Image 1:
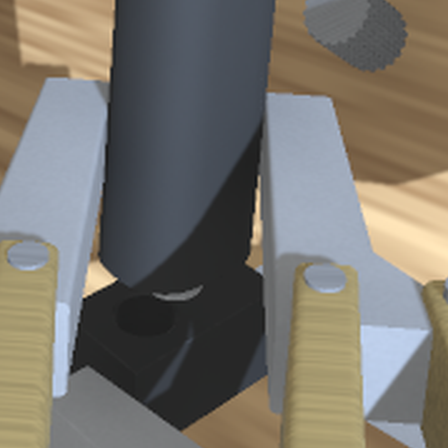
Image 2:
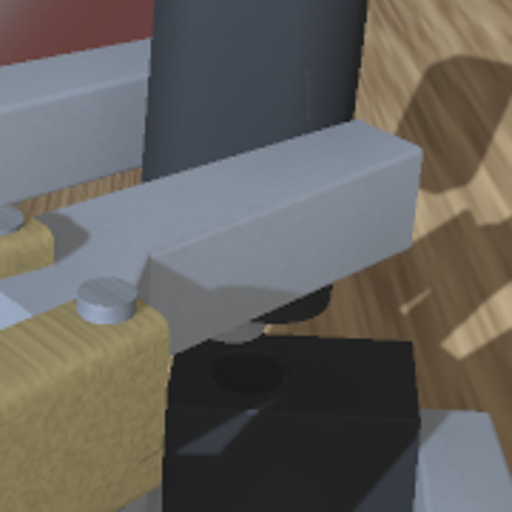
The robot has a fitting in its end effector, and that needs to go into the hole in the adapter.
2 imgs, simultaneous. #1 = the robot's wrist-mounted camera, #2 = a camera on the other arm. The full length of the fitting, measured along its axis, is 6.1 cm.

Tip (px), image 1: (172, 282)
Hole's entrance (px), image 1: (145, 313)
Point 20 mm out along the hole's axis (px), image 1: (148, 200)
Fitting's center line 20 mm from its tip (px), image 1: (182, 159)
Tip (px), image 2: (228, 323)
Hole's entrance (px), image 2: (247, 370)
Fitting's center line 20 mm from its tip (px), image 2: (244, 166)
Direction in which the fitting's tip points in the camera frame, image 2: [-0.10, 0.94, 0.34]
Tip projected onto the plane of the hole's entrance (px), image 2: (226, 405)
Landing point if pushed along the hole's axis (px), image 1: (170, 347)

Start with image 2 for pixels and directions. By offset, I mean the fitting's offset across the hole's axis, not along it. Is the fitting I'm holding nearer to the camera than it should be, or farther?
It's nearer than it should be.

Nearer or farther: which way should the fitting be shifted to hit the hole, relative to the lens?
Farther

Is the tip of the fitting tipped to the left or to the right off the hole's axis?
Left

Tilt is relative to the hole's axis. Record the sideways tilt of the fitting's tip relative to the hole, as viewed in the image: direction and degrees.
Left, 4°

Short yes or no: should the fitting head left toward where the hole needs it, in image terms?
No

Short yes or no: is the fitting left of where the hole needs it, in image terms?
Yes

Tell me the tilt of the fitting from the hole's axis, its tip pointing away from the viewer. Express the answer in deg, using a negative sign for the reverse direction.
0

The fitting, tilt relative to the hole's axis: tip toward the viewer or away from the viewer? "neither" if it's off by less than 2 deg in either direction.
neither
